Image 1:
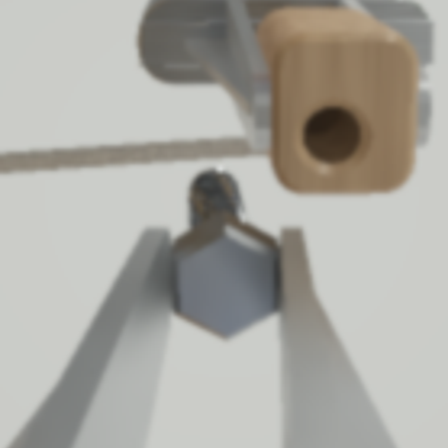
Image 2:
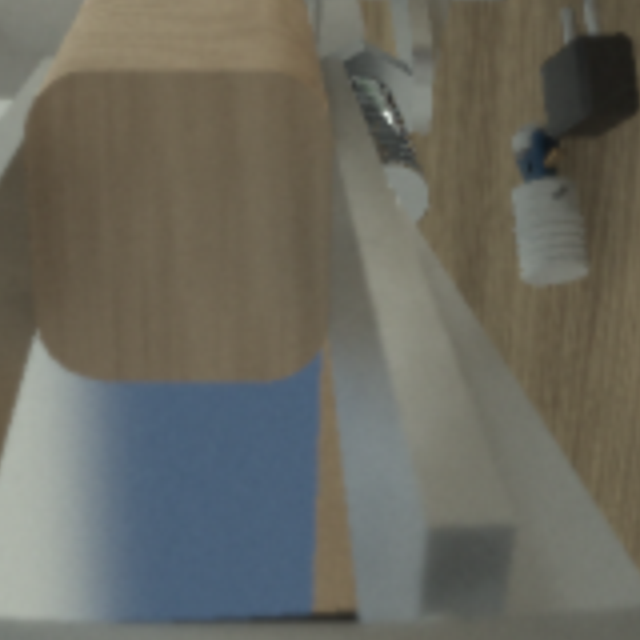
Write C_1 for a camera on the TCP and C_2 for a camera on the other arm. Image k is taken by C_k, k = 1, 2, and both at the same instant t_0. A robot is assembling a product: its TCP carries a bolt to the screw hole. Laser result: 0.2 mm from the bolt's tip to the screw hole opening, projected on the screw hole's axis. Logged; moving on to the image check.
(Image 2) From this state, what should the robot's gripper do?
Move the bolt 24.9 mm to the left and 15.9 mm toward the viewer. Then push it straight in.
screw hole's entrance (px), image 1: [333, 137]
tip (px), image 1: [213, 192]
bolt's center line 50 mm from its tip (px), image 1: [224, 270]
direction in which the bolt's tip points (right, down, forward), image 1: [-0.06, -0.28, 0.96]
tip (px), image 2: [393, 199]
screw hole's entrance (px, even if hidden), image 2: [216, 123]
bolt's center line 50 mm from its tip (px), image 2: [362, 101]
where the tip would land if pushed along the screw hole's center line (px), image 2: [393, 199]
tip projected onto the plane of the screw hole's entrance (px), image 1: [213, 192]
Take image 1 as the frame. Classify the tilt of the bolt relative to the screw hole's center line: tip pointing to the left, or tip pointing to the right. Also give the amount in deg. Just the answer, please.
0°
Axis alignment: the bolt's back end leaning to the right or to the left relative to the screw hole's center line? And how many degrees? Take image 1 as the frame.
0°
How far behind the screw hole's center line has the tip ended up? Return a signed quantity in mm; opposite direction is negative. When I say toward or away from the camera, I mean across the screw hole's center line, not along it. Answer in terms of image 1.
3.1
